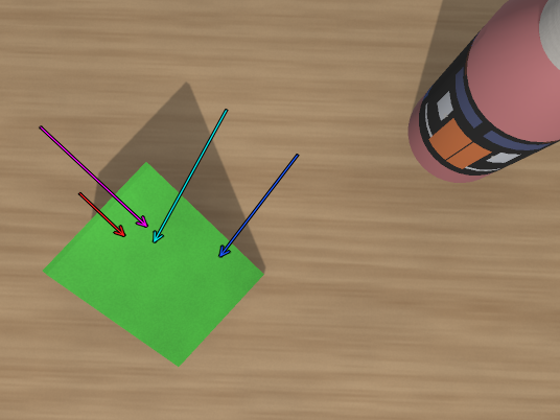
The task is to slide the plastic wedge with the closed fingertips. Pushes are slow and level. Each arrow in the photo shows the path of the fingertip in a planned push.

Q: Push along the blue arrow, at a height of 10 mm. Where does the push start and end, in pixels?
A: From (297, 155) to (220, 255)

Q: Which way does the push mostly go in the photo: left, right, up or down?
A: down

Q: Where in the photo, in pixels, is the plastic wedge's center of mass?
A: (152, 259)

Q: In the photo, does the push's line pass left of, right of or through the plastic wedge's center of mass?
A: Right of it

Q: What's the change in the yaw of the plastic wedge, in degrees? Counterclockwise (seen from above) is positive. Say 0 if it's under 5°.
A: -18
